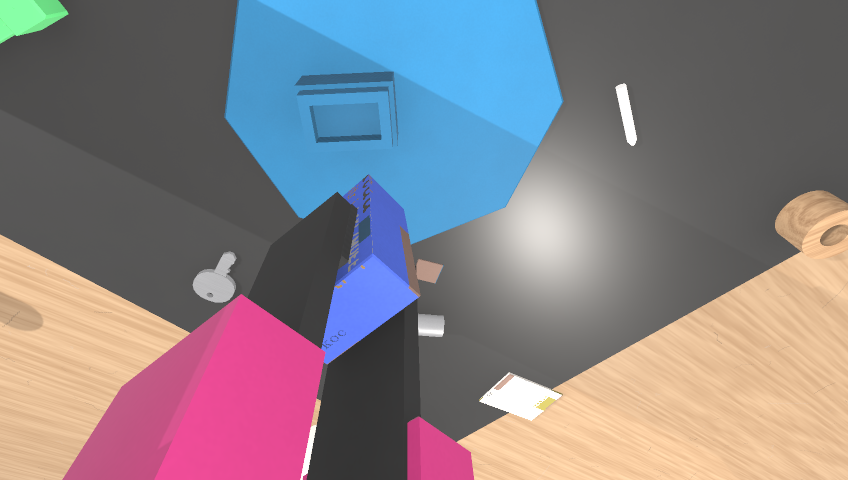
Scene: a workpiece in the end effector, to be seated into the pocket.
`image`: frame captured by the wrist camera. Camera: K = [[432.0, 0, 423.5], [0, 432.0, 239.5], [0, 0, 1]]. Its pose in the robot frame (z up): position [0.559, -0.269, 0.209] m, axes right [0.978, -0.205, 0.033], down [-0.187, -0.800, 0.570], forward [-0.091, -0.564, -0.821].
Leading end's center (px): [351, 221]
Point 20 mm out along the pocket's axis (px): [340, 141]
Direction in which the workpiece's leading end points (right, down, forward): [-0.13, -0.51, 0.85]
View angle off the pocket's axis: 21.1 degrees
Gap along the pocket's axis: 78 mm
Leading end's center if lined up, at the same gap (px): [314, 220]
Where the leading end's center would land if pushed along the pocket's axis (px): [370, 124]
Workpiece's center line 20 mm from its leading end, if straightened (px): [342, 265]

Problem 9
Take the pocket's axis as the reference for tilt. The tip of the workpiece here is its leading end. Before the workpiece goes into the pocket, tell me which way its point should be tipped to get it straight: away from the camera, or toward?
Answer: Toward

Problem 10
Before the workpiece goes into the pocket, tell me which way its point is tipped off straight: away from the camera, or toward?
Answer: Away

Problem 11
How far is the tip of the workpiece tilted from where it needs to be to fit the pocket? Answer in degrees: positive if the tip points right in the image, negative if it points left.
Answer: -4.0°

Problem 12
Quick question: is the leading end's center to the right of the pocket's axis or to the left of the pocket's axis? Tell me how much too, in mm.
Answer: 10 mm right

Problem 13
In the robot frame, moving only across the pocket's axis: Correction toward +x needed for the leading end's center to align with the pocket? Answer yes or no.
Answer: No

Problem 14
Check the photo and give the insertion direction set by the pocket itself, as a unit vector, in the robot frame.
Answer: [0.00, 0.00, -1.00]

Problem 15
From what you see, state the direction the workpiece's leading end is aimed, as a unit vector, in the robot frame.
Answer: [-0.11, -0.04, -0.99]

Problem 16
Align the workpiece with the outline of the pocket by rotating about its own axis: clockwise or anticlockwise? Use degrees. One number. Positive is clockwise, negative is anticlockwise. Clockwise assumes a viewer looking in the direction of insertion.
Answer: +37.0

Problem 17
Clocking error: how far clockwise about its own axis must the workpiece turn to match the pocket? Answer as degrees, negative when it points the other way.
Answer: +37.0
